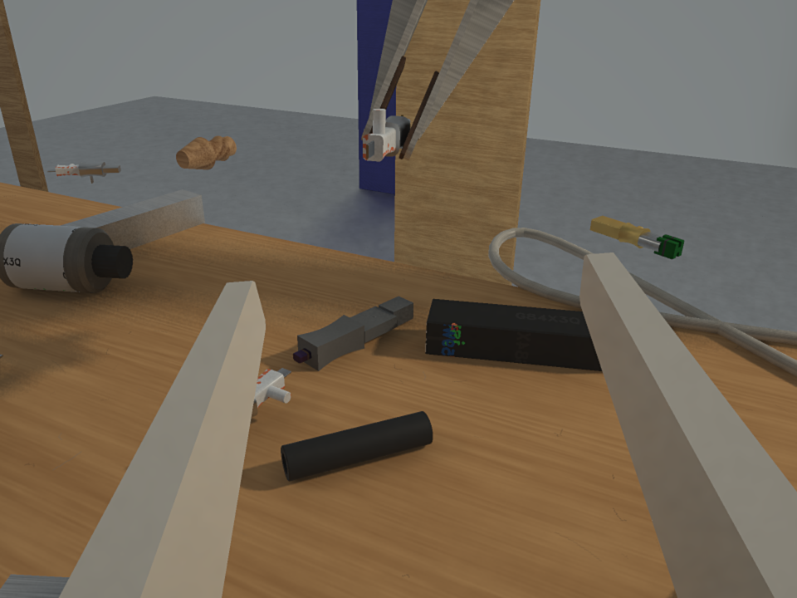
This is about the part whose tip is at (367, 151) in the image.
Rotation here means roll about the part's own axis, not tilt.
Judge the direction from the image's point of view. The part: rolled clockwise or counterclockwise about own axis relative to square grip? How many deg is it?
counterclockwise, 21°
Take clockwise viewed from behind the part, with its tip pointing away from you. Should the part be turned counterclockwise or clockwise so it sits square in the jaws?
counterclockwise
